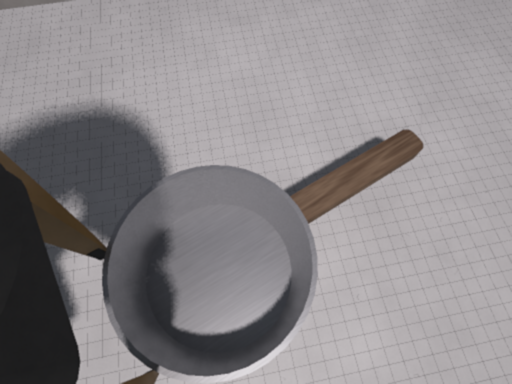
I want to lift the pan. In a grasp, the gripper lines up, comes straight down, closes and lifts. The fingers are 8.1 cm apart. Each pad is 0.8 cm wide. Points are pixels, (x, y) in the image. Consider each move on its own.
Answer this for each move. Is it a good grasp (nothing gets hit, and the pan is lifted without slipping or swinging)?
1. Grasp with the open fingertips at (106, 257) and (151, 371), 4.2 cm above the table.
No.
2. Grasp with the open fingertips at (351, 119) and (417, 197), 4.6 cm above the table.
No.
